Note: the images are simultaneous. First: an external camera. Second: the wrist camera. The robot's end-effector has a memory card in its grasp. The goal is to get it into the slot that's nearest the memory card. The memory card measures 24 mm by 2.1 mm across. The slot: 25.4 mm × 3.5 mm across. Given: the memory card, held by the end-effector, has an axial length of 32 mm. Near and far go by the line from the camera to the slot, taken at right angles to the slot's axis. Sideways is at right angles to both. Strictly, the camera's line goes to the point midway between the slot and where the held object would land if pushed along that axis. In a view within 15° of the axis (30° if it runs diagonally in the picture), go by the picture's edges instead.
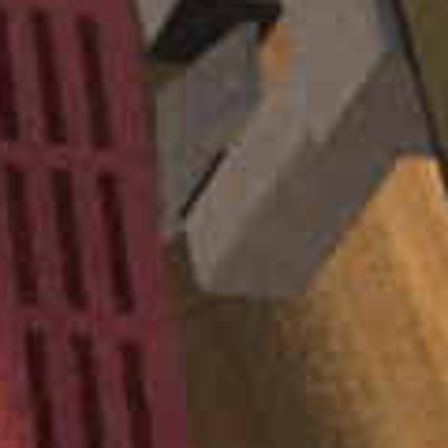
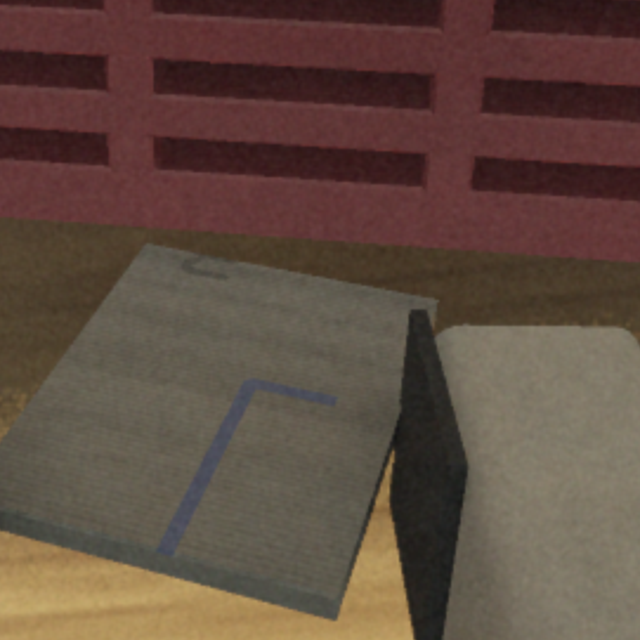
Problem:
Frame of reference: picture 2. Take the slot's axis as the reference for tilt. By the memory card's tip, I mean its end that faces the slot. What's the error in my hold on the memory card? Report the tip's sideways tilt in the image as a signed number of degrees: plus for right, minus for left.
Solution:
12°
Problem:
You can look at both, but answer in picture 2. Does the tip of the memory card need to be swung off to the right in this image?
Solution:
No.
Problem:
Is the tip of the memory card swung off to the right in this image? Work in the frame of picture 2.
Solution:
Yes.
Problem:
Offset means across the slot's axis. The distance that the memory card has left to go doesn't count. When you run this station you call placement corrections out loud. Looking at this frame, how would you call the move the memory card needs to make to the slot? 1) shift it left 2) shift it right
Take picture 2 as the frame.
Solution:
1
